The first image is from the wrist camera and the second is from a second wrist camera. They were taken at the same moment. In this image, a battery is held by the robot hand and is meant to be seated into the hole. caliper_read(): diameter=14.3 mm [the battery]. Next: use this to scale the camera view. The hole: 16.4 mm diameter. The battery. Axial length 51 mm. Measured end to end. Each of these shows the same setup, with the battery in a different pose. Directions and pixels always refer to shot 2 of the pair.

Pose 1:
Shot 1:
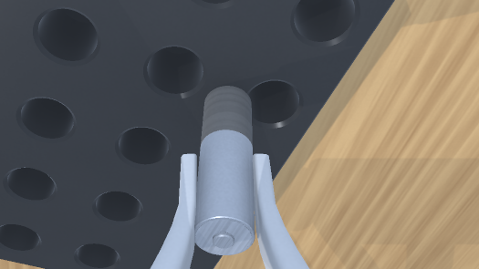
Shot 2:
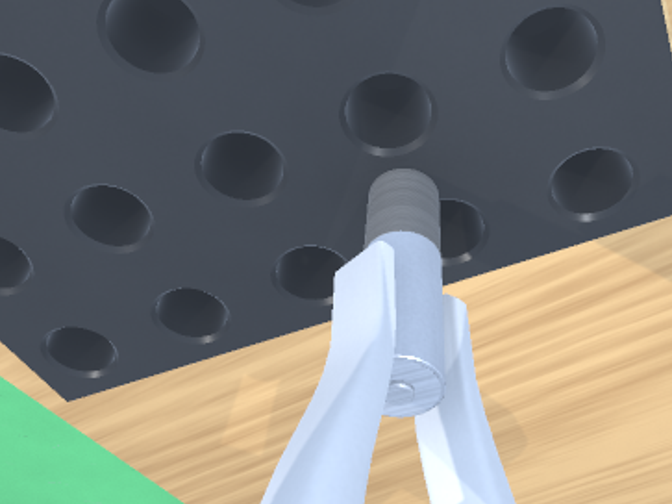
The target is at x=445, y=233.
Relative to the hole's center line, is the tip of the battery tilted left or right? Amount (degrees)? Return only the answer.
Right, 3°
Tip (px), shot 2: x=403, y=196

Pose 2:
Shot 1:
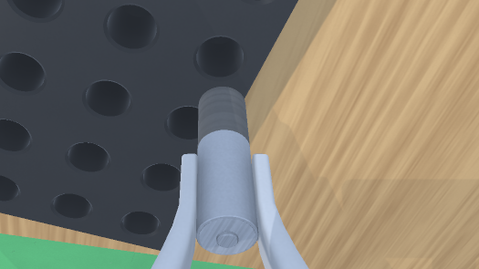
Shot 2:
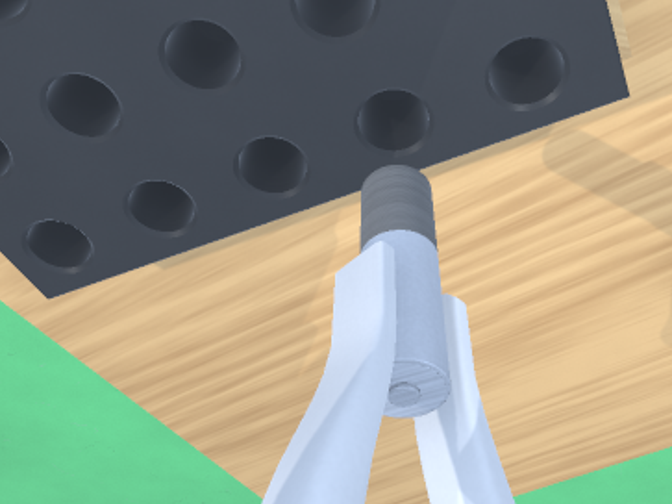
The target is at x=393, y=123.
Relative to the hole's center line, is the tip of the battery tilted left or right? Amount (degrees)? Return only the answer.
0°
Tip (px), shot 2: x=396, y=192
